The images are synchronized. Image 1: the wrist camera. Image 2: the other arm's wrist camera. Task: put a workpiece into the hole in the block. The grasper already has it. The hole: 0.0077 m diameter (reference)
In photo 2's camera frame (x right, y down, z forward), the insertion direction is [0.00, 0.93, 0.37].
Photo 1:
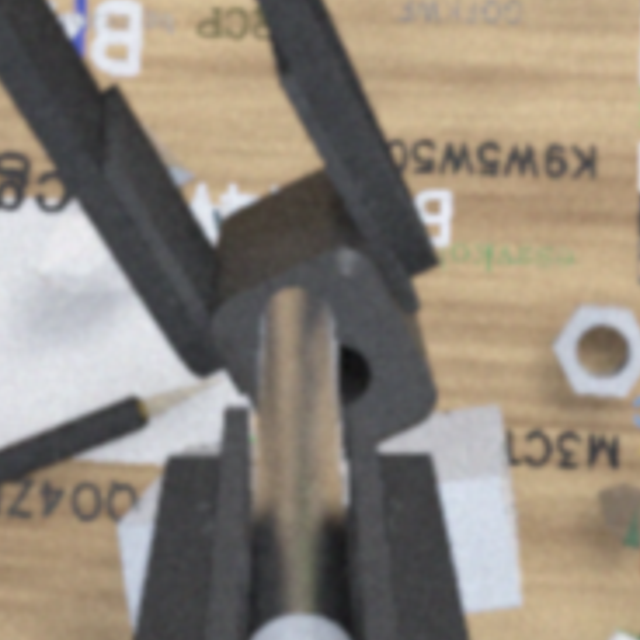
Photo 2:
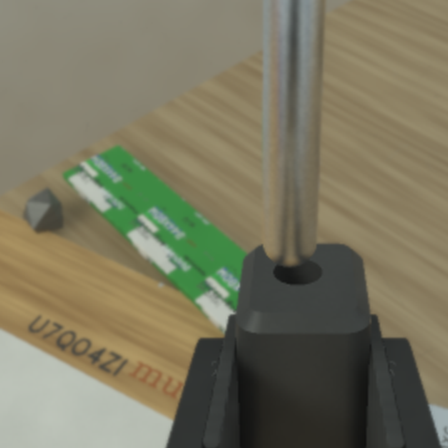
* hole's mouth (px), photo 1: (337, 375)
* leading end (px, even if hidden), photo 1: (297, 310)
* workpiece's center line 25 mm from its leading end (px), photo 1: (298, 420)
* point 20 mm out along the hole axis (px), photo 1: (348, 463)
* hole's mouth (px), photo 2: (297, 271)
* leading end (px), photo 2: (289, 262)
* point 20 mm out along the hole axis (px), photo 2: (297, 152)
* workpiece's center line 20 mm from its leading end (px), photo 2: (292, 124)
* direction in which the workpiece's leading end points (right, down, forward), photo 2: [-0.02, 0.92, 0.39]
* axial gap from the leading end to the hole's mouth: 9.3 mm
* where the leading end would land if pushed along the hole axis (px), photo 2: (289, 320)
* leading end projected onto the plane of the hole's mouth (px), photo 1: (294, 276)

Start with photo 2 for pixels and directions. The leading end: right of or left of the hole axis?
left

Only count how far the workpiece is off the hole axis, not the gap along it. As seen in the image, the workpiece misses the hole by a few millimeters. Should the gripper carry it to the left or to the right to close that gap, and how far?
To the right, 1.2 mm

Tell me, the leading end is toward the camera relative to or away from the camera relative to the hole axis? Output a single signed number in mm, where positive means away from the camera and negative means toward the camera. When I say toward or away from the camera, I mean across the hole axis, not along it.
-12.7

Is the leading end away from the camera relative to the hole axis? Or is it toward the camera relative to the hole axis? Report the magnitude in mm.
12.7 mm toward

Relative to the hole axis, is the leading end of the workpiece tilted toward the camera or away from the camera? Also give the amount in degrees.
1° away

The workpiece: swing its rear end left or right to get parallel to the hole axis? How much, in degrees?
1° left

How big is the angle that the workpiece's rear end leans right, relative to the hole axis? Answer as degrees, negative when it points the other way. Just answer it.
1
